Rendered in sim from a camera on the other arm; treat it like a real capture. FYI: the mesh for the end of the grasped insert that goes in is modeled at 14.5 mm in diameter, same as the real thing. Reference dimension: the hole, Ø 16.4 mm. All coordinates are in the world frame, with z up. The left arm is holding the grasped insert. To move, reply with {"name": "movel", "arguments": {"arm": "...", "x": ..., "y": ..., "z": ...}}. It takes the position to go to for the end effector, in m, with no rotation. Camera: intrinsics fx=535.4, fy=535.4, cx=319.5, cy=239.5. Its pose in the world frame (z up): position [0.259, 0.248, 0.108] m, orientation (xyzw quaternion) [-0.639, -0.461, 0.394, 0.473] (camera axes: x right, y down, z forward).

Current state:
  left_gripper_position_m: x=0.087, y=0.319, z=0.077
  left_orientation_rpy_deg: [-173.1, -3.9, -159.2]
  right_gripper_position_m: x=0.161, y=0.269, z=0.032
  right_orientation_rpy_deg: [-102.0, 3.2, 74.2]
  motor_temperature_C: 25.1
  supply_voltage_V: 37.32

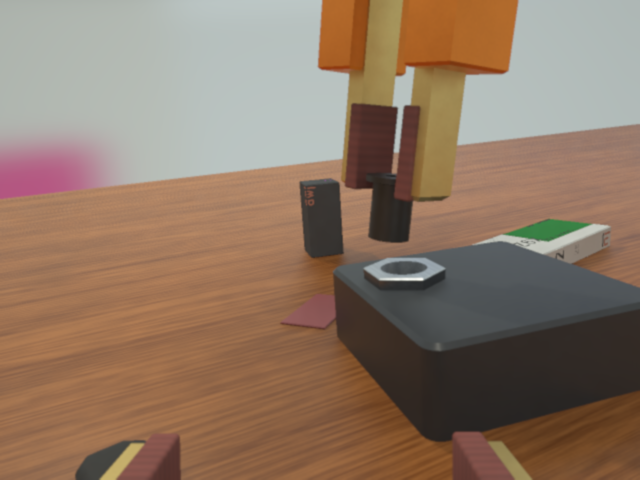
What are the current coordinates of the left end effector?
x=0.087, y=0.319, z=0.077
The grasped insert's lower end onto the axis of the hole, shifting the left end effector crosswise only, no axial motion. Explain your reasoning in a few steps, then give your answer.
Now at x=0.087, y=0.319, z=0.077
Move by x=0.005, y=0.003, z=0.000
x: 0.087 + 0.005 = 0.092
y: 0.319 + 0.003 = 0.322
z: 0.077 + 0.000 = 0.077
Final answer: {"name": "movel", "arguments": {"arm": "left", "x": 0.092, "y": 0.322, "z": 0.077}}
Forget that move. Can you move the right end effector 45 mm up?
{"name": "movel", "arguments": {"arm": "right", "x": 0.161, "y": 0.269, "z": 0.077}}
